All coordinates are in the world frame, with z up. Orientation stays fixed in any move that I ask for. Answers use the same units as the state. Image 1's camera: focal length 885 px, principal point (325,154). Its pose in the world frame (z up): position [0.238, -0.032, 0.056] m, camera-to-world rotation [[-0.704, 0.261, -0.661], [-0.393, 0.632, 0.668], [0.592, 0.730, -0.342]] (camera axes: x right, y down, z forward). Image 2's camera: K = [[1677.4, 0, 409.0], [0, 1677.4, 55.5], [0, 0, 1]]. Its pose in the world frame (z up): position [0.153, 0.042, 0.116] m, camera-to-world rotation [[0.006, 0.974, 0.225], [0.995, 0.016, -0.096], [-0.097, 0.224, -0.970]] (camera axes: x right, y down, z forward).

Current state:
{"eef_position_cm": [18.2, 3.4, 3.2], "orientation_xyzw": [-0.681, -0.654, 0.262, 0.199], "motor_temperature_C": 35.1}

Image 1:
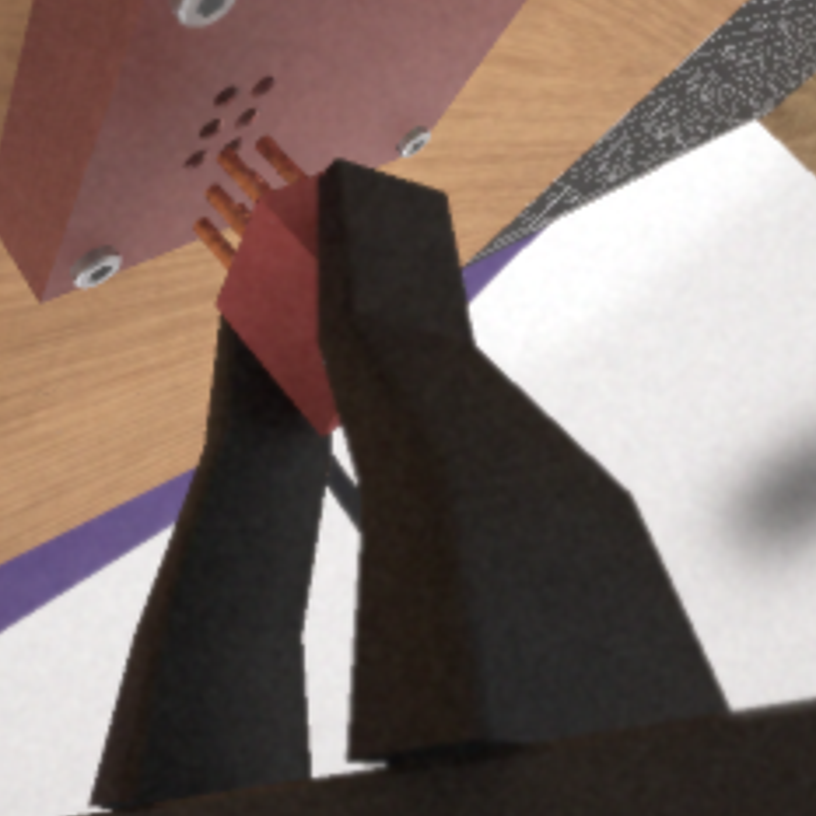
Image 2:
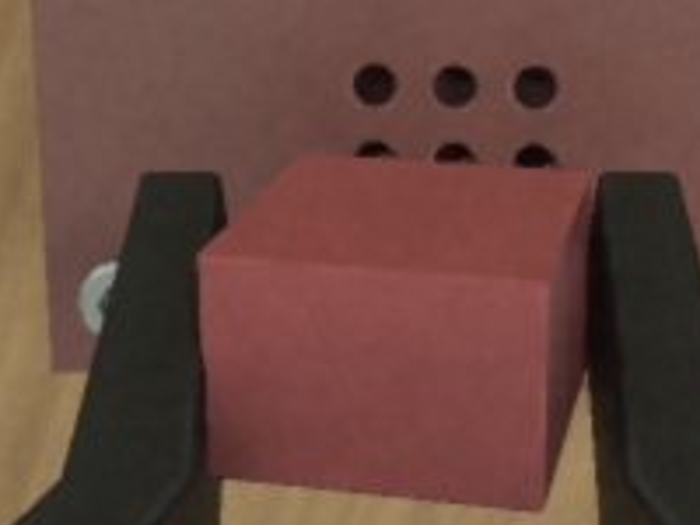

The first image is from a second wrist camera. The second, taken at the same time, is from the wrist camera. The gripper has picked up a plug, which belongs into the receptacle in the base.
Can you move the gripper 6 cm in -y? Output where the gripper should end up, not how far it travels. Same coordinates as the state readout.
[18.2, -2.6, 3.2]
